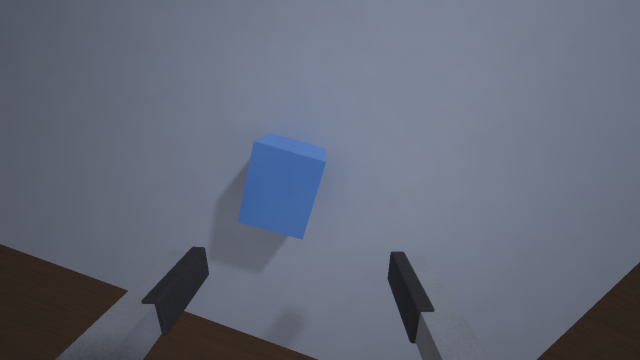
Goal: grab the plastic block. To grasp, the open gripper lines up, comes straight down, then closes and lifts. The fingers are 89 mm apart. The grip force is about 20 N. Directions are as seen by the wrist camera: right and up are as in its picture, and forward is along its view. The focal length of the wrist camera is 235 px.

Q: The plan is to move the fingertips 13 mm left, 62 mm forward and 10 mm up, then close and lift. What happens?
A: A finger catches its edge, and pushes it aside.

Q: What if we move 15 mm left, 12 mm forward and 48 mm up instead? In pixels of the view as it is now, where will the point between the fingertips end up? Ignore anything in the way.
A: [271, 167]
